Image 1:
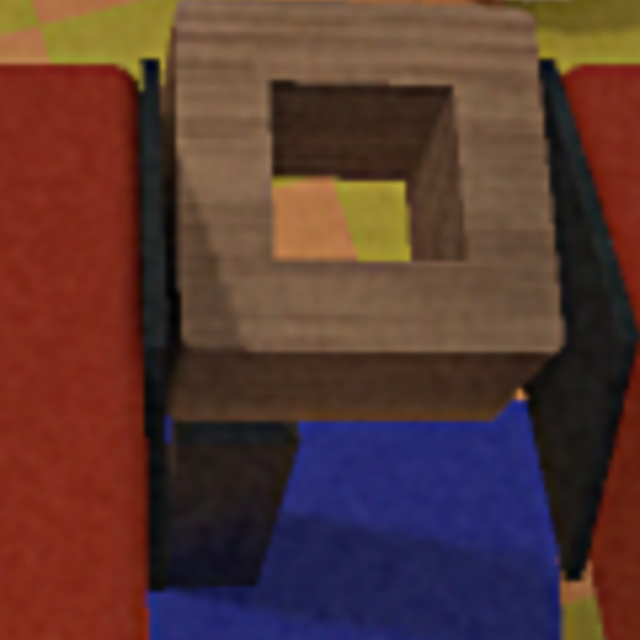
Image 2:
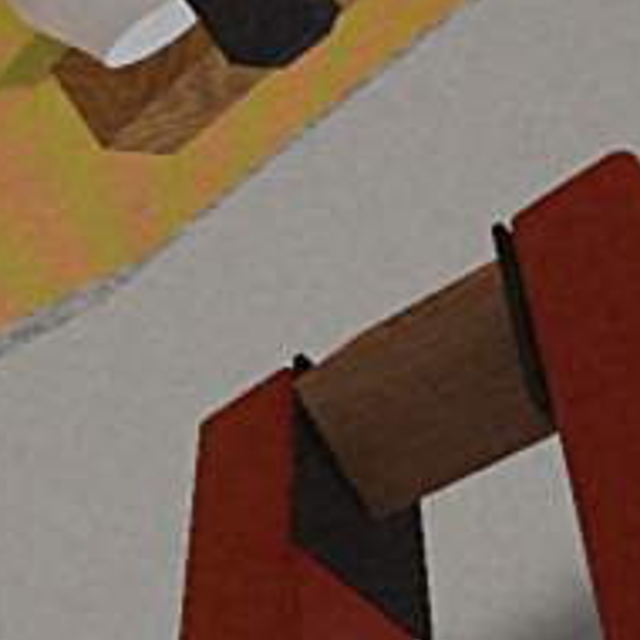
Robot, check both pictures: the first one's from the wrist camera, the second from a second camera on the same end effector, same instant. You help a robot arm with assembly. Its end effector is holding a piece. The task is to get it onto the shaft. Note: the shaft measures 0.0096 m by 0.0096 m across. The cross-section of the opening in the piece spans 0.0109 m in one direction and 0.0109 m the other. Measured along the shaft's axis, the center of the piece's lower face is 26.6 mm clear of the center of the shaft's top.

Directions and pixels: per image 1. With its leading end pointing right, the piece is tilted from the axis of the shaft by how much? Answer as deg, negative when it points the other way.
-4
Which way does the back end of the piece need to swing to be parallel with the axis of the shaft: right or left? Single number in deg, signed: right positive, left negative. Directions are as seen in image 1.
-4
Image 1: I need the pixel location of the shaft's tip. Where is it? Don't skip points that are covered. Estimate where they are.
(237, 378)
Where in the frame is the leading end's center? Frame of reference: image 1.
(326, 258)
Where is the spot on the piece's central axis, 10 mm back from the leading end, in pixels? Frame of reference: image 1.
(353, 200)
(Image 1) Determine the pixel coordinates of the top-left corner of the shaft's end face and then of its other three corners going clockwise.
(199, 343), (273, 342), (276, 414), (201, 415)
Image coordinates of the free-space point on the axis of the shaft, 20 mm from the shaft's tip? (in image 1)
(251, 293)
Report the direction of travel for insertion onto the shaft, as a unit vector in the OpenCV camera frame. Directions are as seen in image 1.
[-0.01, 0.29, 0.96]
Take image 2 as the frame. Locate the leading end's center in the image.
(417, 307)
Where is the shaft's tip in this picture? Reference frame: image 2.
(298, 51)
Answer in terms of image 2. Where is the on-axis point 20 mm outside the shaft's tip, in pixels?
(416, 224)
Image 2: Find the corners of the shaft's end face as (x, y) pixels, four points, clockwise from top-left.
(264, 69), (311, 32), (330, 34), (285, 68)
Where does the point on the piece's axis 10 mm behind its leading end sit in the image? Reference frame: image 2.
(468, 398)
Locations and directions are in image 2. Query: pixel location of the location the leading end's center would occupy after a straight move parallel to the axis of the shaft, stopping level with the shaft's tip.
(262, 78)
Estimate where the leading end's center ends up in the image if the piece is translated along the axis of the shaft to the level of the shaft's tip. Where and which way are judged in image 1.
(295, 377)
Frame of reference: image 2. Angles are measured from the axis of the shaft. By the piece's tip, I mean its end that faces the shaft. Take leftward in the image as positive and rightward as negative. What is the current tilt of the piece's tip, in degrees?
-4°
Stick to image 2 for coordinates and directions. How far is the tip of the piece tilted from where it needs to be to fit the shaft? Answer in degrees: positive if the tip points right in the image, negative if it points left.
+4°
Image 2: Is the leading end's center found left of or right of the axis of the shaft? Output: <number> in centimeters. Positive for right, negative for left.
-0.4
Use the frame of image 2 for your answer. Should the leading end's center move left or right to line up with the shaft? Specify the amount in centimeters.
right, 0.4 cm
